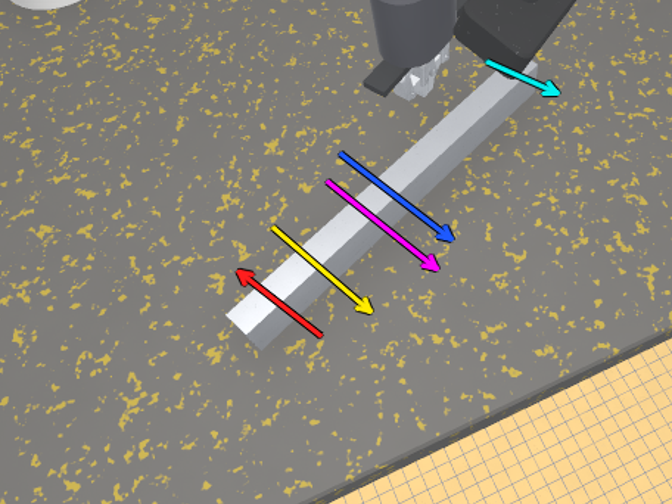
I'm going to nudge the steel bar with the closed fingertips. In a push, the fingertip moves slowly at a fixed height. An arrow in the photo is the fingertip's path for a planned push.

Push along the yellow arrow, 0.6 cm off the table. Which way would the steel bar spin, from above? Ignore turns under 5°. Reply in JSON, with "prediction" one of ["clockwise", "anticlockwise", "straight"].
{"prediction": "anticlockwise"}
